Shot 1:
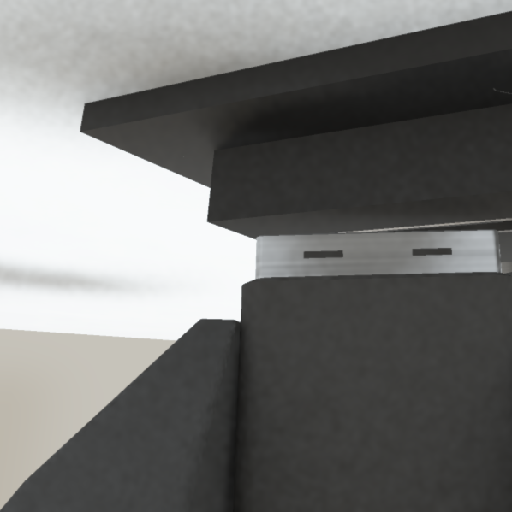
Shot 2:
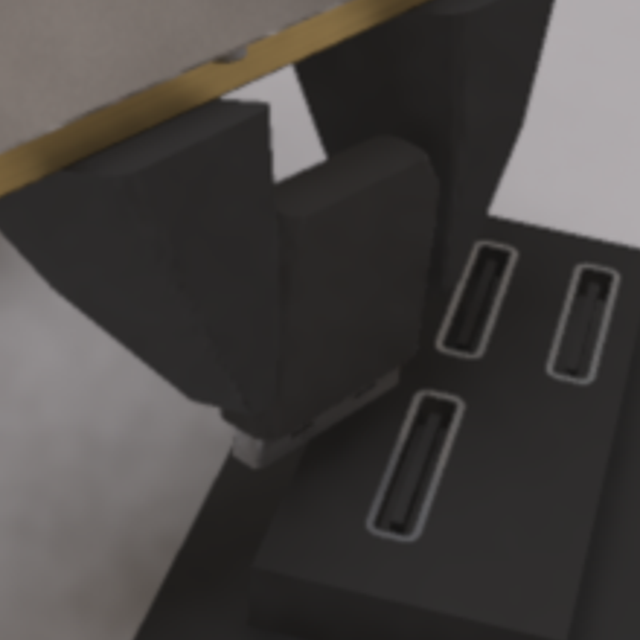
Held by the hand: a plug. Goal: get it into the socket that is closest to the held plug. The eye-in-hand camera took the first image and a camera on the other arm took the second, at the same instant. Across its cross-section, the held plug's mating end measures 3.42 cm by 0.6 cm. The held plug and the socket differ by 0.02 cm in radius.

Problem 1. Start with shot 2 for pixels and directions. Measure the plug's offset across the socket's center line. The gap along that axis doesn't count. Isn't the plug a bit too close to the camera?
No
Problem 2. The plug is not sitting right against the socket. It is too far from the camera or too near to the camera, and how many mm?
Too far from the camera, by 2.9 mm.
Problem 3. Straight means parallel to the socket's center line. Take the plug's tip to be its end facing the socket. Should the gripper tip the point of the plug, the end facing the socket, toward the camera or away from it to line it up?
Away from it
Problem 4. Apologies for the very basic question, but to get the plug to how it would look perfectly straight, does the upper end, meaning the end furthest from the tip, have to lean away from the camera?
No
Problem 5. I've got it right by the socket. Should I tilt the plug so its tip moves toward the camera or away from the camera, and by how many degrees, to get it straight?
Tip away from the camera, 3°
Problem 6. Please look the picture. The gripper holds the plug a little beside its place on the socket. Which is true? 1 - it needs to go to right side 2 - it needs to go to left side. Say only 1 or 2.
1
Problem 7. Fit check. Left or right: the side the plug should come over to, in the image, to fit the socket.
Right
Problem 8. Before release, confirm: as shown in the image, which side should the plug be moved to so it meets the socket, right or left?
Right
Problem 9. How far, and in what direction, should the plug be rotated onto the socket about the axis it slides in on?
25 degrees counterclockwise
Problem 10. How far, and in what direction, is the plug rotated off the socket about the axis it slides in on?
25 degrees clockwise
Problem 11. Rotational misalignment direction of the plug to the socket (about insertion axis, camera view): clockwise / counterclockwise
clockwise
